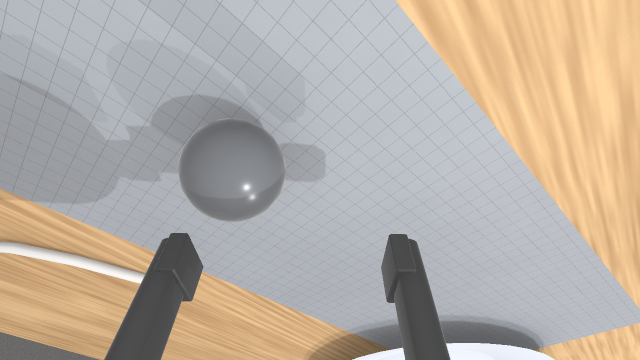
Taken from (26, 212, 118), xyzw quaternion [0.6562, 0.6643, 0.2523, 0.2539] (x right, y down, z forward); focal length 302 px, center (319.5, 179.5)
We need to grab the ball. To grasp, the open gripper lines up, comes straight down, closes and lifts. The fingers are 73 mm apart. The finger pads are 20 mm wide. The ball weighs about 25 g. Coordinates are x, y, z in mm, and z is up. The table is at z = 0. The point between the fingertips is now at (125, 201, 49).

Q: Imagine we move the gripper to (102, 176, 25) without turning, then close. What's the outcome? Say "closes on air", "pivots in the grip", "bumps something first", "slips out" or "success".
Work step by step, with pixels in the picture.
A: Open fingertips: (137, 164) and (321, 164)
Their height above the table: 25 mm
Way in: clear.
The fingers overlap it by 18 mm from their tips.
Width at the pads: 41 mm
Once gripped, the pads press on it about 10° from head-on.
Weight: about 25 g
Center of mass: (234, 170), 6 mm horizontally from the middle of where it's gripped
The pads can hold that.
Answer: success

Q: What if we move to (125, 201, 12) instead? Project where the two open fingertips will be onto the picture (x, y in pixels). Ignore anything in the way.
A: (221, 185) and (372, 185)

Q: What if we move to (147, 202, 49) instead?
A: (213, 280) and (380, 281)

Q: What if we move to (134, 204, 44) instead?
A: (213, 252) and (386, 253)

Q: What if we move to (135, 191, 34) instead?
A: (190, 234) and (353, 235)

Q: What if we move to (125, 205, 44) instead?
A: (211, 240) and (393, 241)
